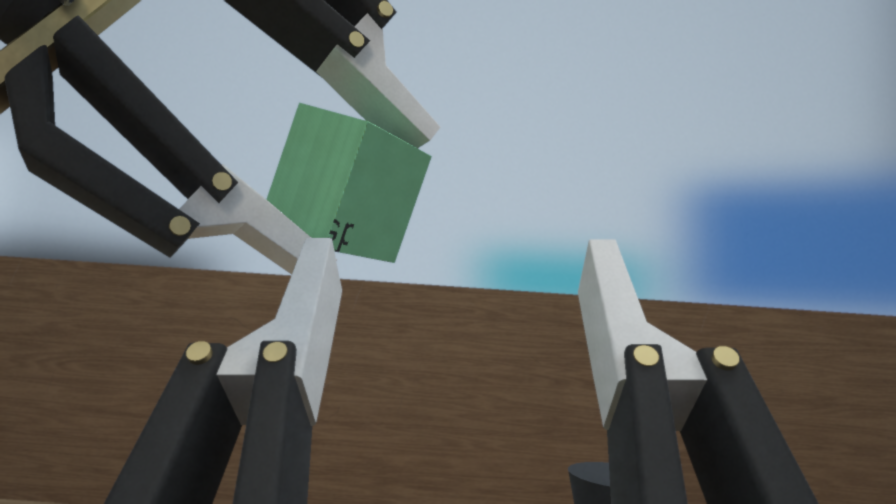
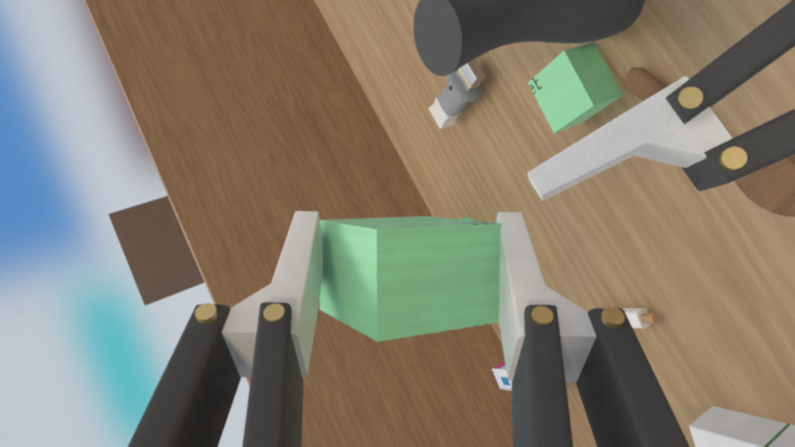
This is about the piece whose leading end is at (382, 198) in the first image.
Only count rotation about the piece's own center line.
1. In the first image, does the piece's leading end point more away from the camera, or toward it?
toward
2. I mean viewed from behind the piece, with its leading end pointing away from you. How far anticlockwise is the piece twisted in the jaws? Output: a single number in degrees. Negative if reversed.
-30
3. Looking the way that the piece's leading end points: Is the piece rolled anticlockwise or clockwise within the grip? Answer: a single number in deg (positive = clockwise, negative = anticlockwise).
30
